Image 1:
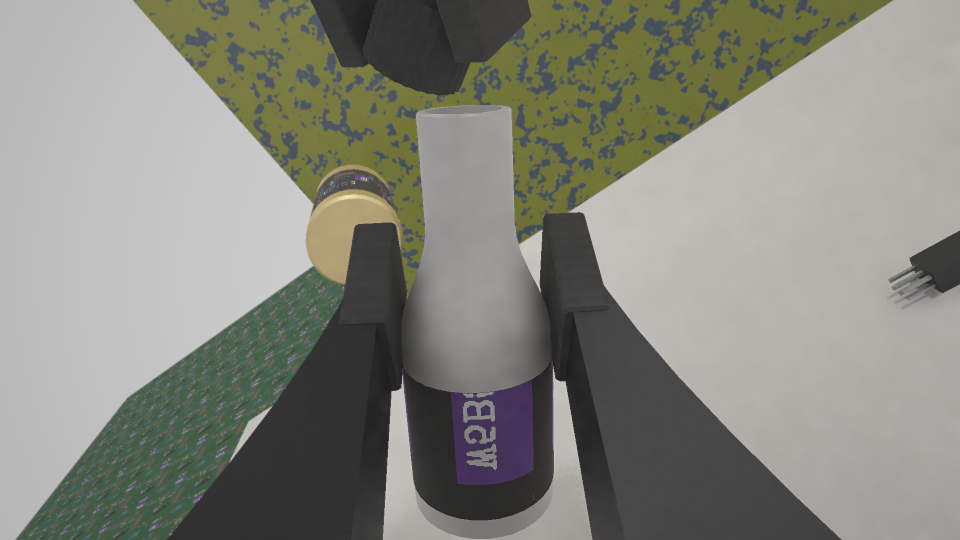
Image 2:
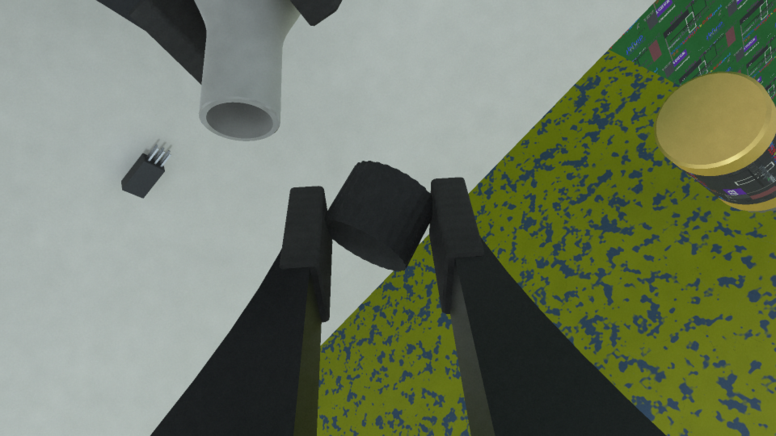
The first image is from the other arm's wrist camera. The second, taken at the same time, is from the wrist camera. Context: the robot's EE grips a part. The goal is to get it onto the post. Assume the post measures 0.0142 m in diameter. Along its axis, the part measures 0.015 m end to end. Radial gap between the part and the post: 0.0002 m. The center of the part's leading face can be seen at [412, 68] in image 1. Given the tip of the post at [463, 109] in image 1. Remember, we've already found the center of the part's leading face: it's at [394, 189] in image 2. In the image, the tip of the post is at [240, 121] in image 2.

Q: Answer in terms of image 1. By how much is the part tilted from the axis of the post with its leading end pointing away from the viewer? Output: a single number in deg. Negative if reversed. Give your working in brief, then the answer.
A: If it were straight, the part would be seen about 89° from end-on
It's seen about 69° from end-on
Its back end leans 89 - 69 = 20° toward the viewer, so its leading end points away from the viewer
Final answer: 20
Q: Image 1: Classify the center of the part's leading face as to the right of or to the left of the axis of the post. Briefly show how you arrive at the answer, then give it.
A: Leading end at [412, 68], post at [463, 109]
Gap along the axis ≈ 5.3 mm
Pushed straight on, it lands at [415, 96]
Its miss has a component of 46.4 px to the left
Scale that way ≈ 5.76 px/mm
Offset = 46.4 / 5.76 = 8.1 mm
Final answer: left
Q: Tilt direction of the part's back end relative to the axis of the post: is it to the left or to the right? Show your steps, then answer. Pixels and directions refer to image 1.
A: Leading end at [412, 68]
10 mm back along its center line: [429, 19]
If it were straight, that would be at [408, 13]
The difference has a component of 21.0 px to the right
At about 5.29 px/mm, that's 21.0 / 5.29 = 4.0 mm
Its back end leans asin(4.0 / 10) = 24° that way, so its leading end points to the left
Final answer: right
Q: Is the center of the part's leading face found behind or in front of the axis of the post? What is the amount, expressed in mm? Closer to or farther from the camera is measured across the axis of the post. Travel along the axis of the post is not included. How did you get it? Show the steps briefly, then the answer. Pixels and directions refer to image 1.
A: Image 1: leading end at [412, 68], post at [463, 109]
Image 2: leading end at [394, 189], post at [240, 121]
Let g be the gap along the axis, d the offset away from image 1's camera, and s the offset to the right in image 1
s ≈ -8.1 mm
In image 1 it looks 8.4 mm out along the axis: 1.0 g + 0.09 d = 8.4
In image 2 it looks 33.0 mm across the axis (right is positive): 0.84 d - 0.54 s = 33.0
Solving: g = 5.3 mm, d = 34.1 mm
Final answer: 34.1 mm behind
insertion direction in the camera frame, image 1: [0.05, 0.94, 0.35]
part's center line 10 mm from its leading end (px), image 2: [373, 227]
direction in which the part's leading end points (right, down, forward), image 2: [0.46, -0.83, 0.33]
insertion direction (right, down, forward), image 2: [-0.06, -0.92, 0.38]
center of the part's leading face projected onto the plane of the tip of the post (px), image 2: [393, 167]
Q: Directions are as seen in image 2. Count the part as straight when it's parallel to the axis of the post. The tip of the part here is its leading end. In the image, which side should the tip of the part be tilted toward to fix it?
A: Left
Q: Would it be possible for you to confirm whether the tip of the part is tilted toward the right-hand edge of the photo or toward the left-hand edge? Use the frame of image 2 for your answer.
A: It is tilted toward the right-hand edge.
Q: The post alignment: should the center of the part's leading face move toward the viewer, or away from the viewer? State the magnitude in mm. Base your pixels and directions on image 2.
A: 17.7 mm toward
